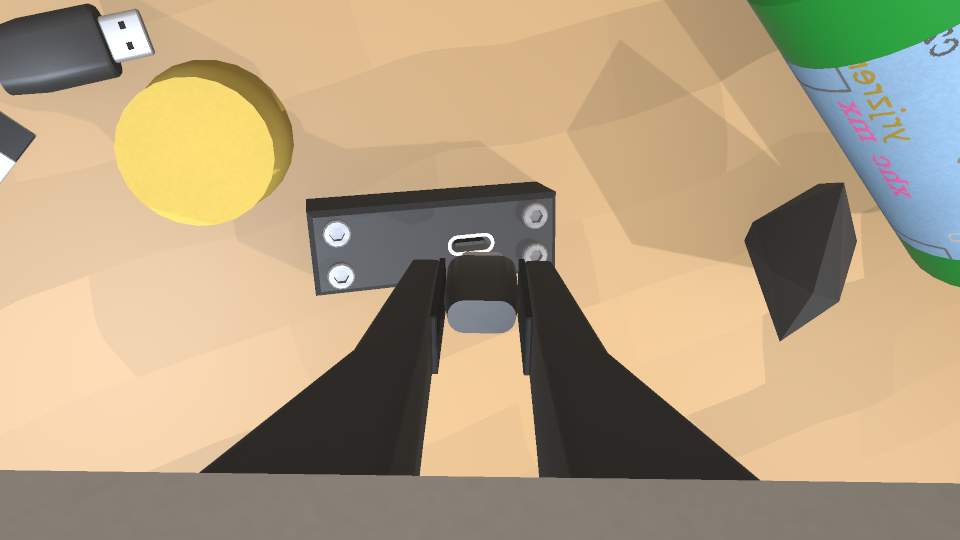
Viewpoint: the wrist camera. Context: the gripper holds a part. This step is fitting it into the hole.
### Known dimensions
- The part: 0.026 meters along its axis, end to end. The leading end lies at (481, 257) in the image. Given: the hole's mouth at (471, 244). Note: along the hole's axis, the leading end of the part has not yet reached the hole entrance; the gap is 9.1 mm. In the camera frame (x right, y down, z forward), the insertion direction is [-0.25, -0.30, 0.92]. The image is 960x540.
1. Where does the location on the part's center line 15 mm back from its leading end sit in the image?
(481, 289)
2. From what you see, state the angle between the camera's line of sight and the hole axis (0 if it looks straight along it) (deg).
21
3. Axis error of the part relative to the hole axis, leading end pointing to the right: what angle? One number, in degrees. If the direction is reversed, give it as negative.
15
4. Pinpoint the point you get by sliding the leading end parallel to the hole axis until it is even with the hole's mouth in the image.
(471, 245)
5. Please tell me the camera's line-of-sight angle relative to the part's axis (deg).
23
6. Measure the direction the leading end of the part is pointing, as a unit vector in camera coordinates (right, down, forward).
[0.00, -0.40, 0.92]
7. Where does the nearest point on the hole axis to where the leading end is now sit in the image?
(482, 256)
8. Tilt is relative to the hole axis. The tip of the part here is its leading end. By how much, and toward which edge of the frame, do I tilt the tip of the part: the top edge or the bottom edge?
6° toward the bottom edge
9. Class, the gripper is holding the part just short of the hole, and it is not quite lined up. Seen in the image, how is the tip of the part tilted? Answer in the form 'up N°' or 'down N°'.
up 6°
